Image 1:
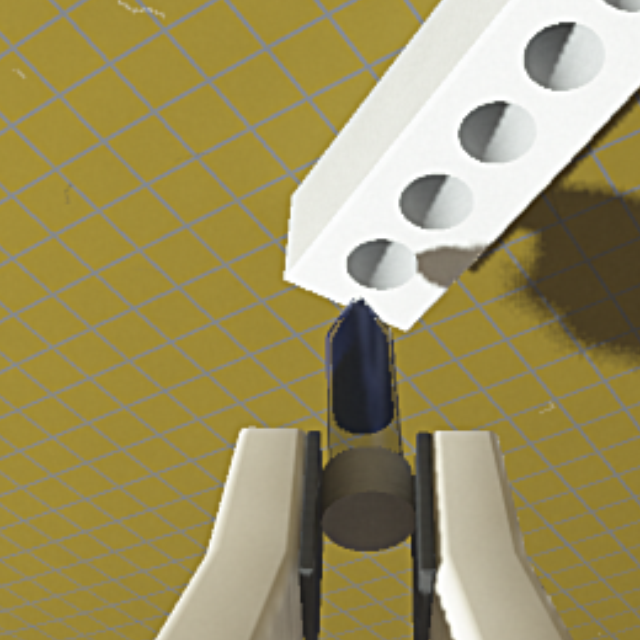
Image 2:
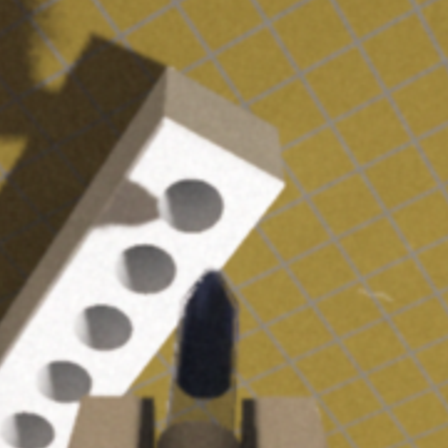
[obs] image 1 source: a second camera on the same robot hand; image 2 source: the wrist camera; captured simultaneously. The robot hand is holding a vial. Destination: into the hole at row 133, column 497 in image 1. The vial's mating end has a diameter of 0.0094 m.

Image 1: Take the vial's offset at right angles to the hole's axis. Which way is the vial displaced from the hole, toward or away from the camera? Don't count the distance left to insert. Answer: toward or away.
away
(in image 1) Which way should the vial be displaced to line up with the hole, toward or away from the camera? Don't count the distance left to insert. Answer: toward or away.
toward
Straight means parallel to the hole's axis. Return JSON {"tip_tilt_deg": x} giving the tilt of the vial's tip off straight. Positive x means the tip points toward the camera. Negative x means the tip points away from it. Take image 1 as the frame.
{"tip_tilt_deg": -8}
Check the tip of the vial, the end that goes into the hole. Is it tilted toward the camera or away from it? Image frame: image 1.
Away from it
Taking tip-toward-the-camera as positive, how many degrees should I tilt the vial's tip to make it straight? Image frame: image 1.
8 degrees
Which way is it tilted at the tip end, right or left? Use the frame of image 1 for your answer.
left
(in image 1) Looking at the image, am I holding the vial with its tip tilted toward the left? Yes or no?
Yes
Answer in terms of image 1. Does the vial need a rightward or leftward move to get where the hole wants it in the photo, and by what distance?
Rightward, 21 mm
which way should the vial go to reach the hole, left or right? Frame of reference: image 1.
right
